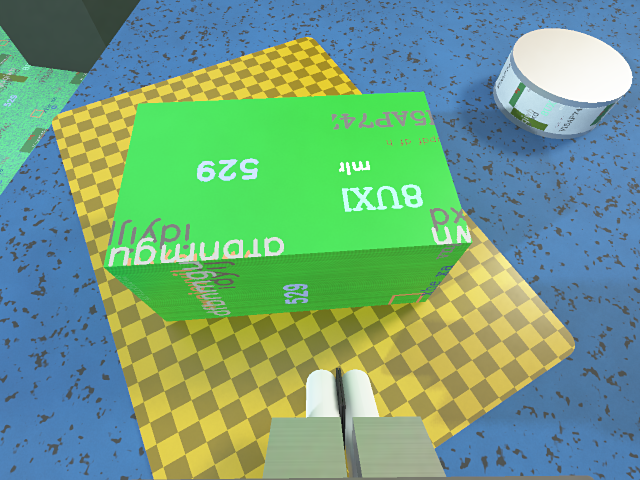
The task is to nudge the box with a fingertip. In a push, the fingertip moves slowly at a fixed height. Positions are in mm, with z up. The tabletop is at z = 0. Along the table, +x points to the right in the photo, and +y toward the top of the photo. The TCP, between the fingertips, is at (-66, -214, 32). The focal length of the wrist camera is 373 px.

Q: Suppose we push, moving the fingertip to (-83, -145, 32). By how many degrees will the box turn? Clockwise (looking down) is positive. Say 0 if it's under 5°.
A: 0

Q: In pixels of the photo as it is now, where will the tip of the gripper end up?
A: (302, 252)
